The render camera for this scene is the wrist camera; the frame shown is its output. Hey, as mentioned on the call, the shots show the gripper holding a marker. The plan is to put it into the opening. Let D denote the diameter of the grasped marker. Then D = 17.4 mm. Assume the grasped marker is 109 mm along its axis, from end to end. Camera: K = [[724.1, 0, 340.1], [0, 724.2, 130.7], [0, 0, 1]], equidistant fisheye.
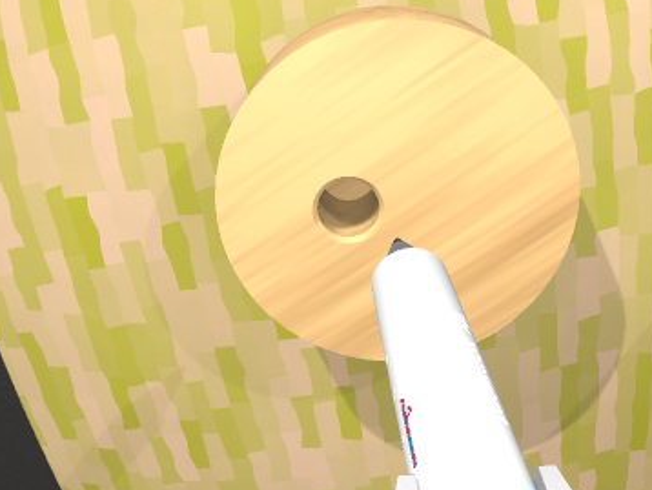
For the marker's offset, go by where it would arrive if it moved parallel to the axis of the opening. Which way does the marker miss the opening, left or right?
right
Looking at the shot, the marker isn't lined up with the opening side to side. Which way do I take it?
Left
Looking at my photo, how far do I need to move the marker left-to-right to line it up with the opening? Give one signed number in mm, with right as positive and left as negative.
-12.9 mm
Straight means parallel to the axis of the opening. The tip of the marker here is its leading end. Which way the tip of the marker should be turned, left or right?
It should be turned to the right.
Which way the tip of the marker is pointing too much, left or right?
It points too much to the left.
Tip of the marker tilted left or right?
Left
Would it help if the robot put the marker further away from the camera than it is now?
Yes
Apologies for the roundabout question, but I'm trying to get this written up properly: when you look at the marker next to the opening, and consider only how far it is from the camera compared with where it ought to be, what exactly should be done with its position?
Move it farther from the camera
